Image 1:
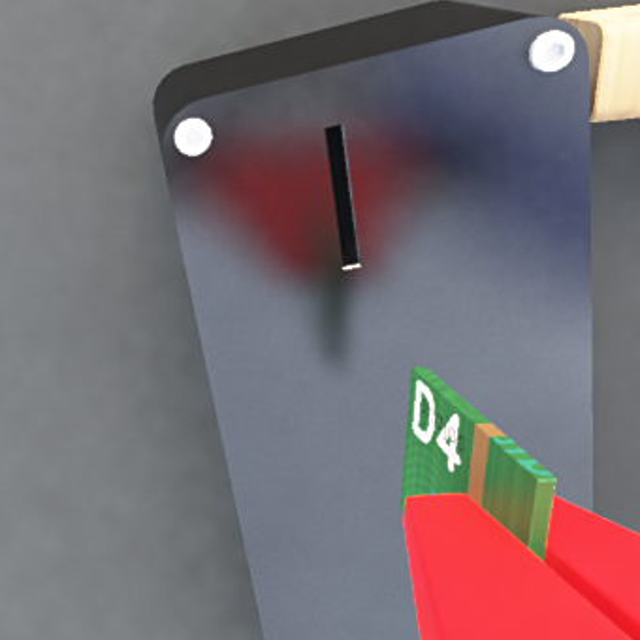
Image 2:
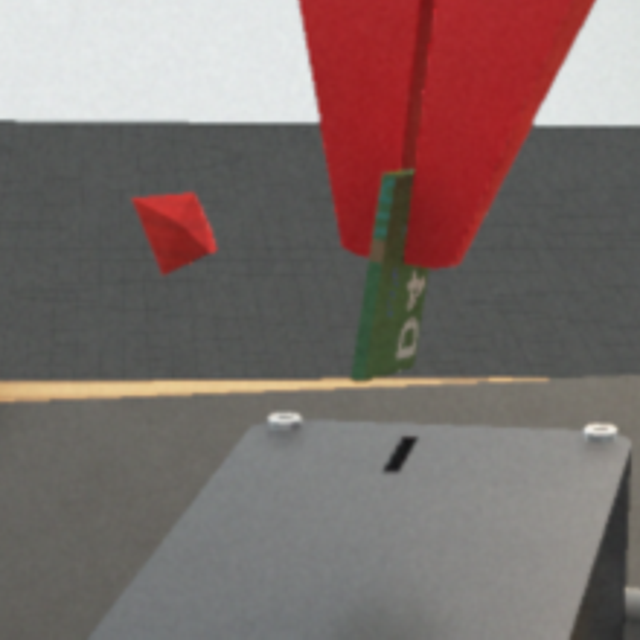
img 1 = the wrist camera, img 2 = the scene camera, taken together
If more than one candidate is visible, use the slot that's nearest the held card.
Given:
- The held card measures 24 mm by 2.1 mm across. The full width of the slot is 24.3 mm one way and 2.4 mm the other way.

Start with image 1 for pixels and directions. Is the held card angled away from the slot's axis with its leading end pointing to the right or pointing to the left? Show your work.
Leading end at (411, 438)
10 mm back along its center line: (443, 472)
If it were straight, that would be at (435, 478)
The difference has a component of 6.0 px to the right
At about 7.32 px/mm, that's 6.0 / 7.32 = 0.8 mm
Its tail end leans asin(0.8 / 10) = 5° that way, so its leading end points to the left
Final answer: Left
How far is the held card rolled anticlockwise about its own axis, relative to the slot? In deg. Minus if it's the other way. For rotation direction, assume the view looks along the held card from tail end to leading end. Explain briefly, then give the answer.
Across its leading end, its midline runs from (405, 438) to (418, 438)
Matched to the slot, that would run from (405, 440) to (418, 437)
So it's rolled about 11° clockwise
Final answer: -11
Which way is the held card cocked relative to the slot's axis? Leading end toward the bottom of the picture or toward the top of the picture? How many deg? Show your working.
Leading end at (411, 438)
10 mm back along its center line: (443, 472)
If it were straight, that would be at (435, 478)
The difference has a component of 6.7 px toward the top of the picture
At about 5.95 px/mm, that's 6.7 / 5.95 = 1.1 mm
Its tail end leans asin(1.1 / 10) = 6° that way, so its leading end points toward the bottom of the picture
Final answer: 6 degrees down
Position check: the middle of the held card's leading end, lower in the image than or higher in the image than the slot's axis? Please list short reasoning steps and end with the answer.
Leading end at (411, 438), slot at (343, 199)
Gap along the axis ≈ 20.8 mm
Pushed straight in, it lands at (372, 371)
Its miss has a component of 172.5 px toward the bottom of the picture
Scale that way ≈ 5.44 px/mm
Offset = 172.5 / 5.44 = 31.7 mm
Final answer: Lower
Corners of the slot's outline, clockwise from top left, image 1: (325, 129), (341, 125), (359, 264), (344, 267)
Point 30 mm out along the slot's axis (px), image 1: (403, 268)
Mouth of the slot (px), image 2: (400, 454)
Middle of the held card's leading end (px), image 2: (382, 374)
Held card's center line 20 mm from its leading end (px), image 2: (402, 246)
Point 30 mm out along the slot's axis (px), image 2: (406, 274)
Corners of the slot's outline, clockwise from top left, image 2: (402, 436), (417, 437), (397, 472), (382, 472)
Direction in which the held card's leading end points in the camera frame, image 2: [-0.15, 0.99, -0.02]
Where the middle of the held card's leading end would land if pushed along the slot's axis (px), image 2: (378, 506)
